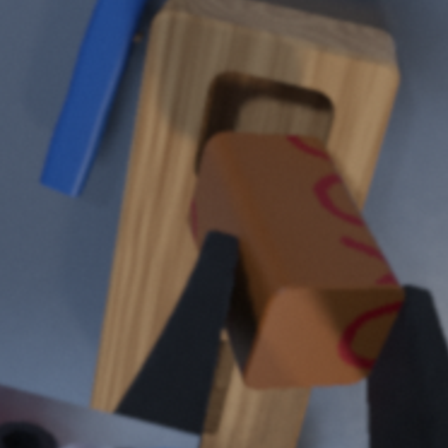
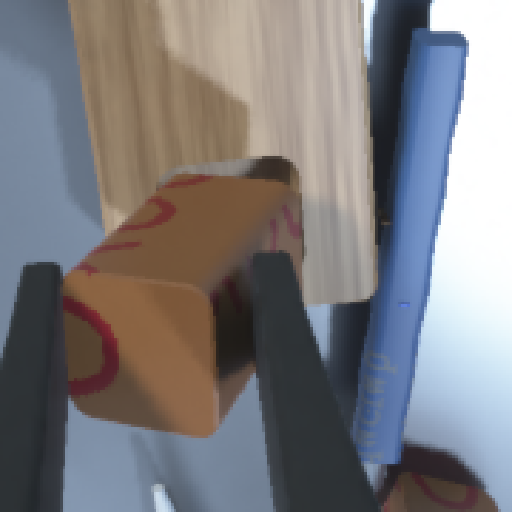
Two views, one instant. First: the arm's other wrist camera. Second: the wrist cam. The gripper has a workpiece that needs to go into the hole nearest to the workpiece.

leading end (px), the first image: (254, 183)
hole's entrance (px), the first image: (263, 140)
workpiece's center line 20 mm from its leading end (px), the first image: (297, 281)
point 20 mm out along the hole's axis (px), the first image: (251, 195)
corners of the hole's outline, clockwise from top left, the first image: (212, 65), (340, 95), (310, 210), (189, 183)
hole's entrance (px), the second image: (232, 221)
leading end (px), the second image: (234, 241)
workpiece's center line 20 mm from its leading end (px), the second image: (174, 311)
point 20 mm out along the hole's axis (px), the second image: (246, 316)
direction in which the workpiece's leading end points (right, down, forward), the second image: [0.42, -0.24, 0.87]
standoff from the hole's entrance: 9.0 mm
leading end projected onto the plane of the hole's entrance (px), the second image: (228, 202)
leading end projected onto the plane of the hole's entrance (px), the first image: (259, 159)

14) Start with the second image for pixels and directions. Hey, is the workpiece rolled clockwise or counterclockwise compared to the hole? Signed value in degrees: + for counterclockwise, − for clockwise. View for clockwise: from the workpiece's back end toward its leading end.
-1

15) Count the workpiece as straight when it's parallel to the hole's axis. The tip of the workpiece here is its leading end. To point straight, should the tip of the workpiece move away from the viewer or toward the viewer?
toward

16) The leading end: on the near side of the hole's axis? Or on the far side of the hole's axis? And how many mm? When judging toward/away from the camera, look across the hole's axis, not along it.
3.1 mm to the near side

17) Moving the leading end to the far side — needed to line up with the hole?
yes

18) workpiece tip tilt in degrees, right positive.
23

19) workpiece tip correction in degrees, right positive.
-23

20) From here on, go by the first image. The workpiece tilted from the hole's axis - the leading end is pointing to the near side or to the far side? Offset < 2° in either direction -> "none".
near side

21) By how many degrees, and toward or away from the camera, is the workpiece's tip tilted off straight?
12 degrees, toward the camera.
